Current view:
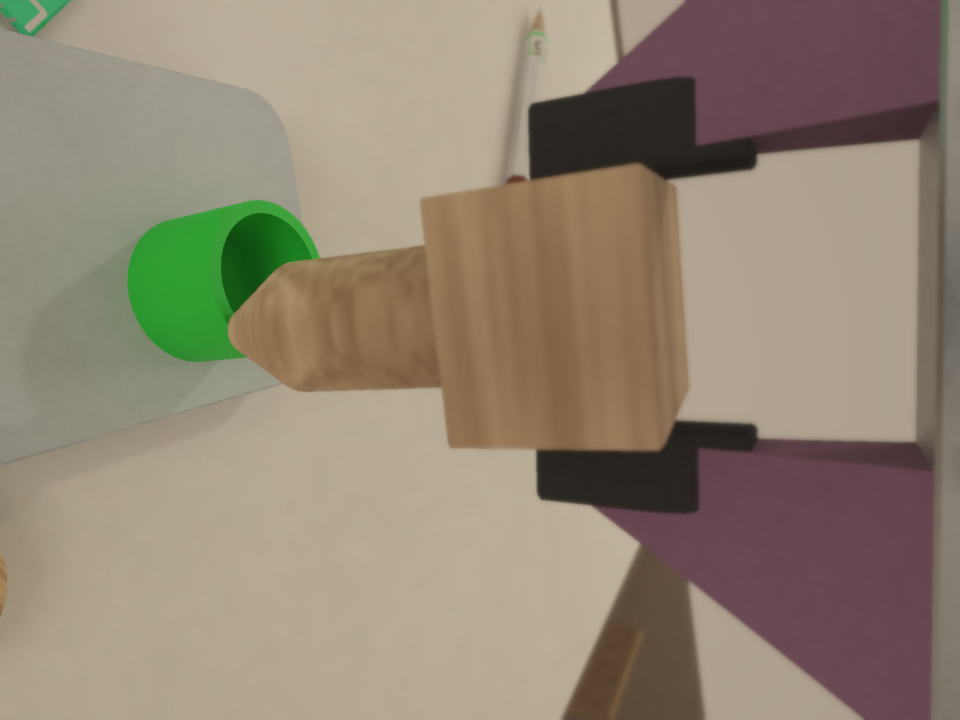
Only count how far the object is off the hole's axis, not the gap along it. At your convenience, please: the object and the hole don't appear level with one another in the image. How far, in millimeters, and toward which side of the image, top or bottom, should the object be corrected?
Toward the top, 8 mm
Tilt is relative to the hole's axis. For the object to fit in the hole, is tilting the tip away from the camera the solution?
Yes
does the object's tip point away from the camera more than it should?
no
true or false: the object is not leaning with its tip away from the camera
true
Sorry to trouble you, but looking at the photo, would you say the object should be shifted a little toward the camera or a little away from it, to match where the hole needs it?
away
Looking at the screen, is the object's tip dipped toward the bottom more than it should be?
No
